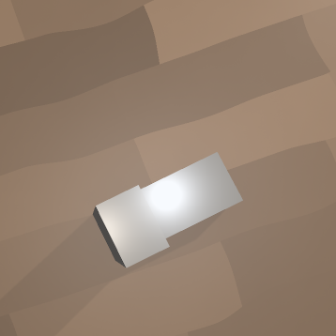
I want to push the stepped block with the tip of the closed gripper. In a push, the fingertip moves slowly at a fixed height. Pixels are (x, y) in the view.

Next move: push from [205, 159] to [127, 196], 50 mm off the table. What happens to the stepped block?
It slides, and turns counterclockwise by about 15° (seen from above).

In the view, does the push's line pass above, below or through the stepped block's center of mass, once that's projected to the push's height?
Above it

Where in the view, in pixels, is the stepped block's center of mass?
[150, 215]

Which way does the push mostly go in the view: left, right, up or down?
left
